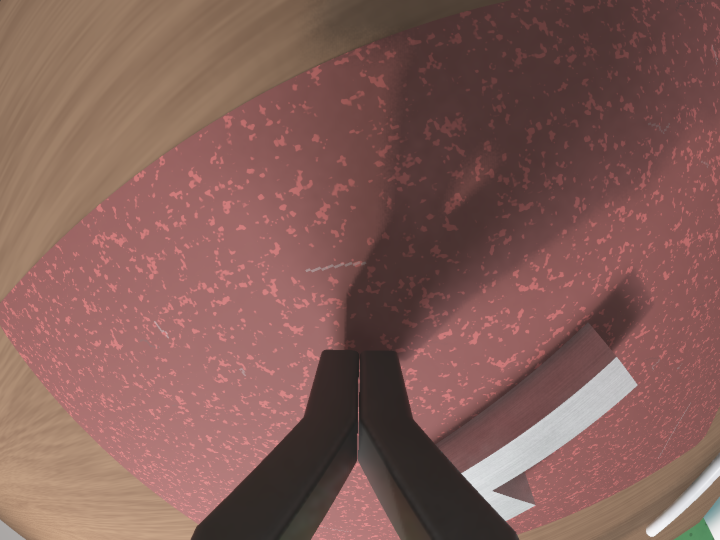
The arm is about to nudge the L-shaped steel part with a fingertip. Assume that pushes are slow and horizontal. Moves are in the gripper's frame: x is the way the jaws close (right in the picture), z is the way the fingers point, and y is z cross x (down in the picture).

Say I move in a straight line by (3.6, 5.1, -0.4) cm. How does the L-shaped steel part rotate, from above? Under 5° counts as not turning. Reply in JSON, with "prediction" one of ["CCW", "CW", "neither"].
{"prediction": "CCW"}

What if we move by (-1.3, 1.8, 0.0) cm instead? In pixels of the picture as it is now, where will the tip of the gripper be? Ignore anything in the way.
(313, 417)

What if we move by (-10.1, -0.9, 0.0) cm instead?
(52, 326)

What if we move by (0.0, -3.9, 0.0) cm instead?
(361, 241)

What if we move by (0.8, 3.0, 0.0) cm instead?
(381, 440)
